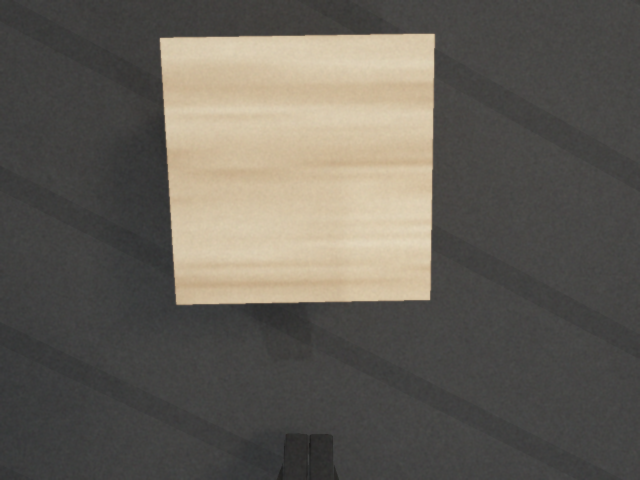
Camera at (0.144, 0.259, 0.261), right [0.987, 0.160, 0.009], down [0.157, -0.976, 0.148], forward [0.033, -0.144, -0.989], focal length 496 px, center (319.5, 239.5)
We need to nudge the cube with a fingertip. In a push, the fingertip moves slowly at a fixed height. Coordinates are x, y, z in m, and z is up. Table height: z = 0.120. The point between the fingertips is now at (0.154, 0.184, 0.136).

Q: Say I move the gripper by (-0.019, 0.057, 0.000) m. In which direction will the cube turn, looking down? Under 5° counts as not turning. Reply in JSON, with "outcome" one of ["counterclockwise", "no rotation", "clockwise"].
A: {"outcome": "clockwise"}
